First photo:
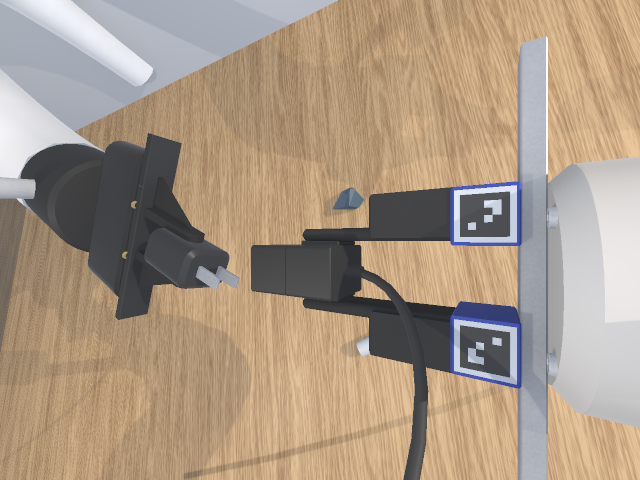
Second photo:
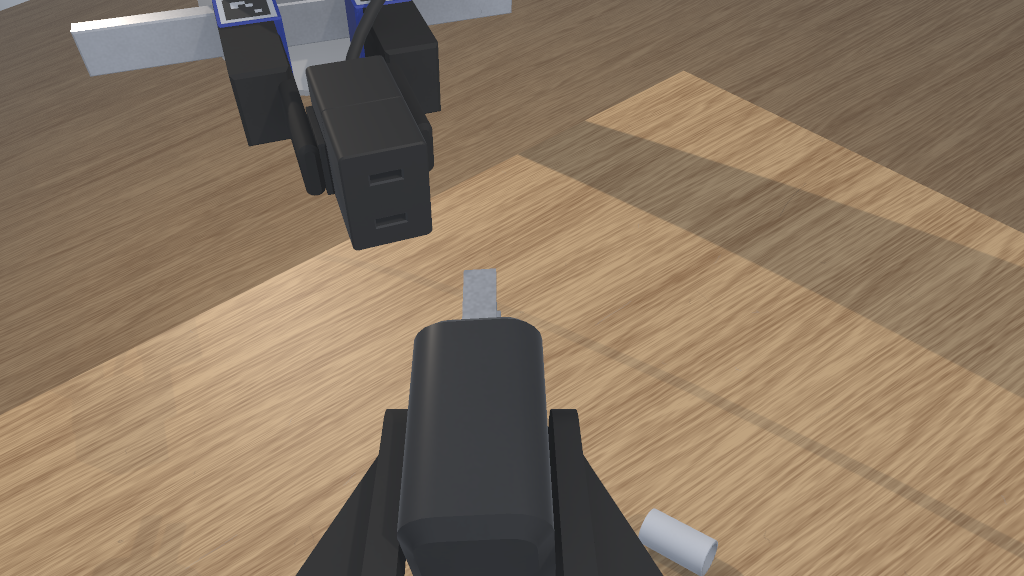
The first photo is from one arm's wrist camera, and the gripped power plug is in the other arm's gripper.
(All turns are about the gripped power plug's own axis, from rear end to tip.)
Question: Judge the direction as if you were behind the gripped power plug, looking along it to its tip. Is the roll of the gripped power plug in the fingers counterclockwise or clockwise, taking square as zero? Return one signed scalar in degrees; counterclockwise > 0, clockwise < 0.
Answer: 6

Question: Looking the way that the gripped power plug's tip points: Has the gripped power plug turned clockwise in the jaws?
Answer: No

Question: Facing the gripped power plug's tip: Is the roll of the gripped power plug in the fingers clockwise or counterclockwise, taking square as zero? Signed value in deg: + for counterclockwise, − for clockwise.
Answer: -6

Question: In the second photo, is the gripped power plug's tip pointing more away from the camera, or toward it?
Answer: Away

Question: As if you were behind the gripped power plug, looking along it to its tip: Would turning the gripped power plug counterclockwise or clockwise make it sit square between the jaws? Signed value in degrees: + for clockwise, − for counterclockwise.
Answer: 6
